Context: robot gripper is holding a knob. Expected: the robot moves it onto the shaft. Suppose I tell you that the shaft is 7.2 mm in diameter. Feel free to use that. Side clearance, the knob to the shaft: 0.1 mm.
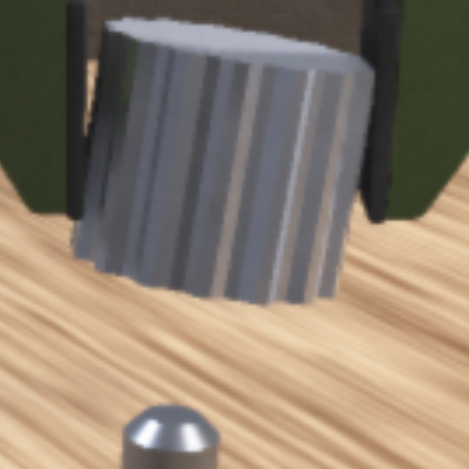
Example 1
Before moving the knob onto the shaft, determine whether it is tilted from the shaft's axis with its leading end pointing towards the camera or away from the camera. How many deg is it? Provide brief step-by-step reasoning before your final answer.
If it were straight, the knob would be seen about 73° from end-on
It's seen about 78° from end-on
Its back end leans 78 - 73 = 5° away from the camera, so its leading end points towards the camera
=> Towards, 5°
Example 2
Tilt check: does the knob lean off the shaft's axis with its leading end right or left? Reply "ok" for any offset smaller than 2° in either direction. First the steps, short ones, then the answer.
Leading end at (204, 267)
10 mm back along its center line: (226, 137)
If it were straight, that would be at (215, 138)
The difference has a component of 10.5 px right
At about 13.54 px/mm, that's 10.5 / 13.54 = 0.8 mm
Its back end leans asin(0.8 / 10) = 5° that way, so its leading end points left
=> Left
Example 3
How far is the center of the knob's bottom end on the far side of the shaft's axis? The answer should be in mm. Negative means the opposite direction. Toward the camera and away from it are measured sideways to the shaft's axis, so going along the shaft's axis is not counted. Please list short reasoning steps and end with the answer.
Leading end at (204, 267), shaft at (173, 415)
Gap along the axis ≈ 9.1 mm
Pushed straight on, it lands at (194, 381)
Its miss has a component of 35.5 px away from the camera
Scale that way ≈ 4.61 px/mm
Offset = 35.5 / 4.61 = 7.7 mm
=> 7.7
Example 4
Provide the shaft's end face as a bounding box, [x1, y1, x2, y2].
[143, 404, 203, 425]
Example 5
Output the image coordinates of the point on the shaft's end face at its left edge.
(143, 412)
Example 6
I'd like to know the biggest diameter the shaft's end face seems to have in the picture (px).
59 px
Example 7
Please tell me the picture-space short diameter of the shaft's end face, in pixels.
21 px
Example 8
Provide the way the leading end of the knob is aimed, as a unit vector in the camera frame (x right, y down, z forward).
[-0.16, 0.95, 0.26]
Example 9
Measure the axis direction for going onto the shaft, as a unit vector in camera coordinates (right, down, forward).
[-0.07, 0.94, 0.33]
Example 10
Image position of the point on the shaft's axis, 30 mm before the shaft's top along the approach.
(208, 8)
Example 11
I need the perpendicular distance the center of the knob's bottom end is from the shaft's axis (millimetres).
7.8 mm
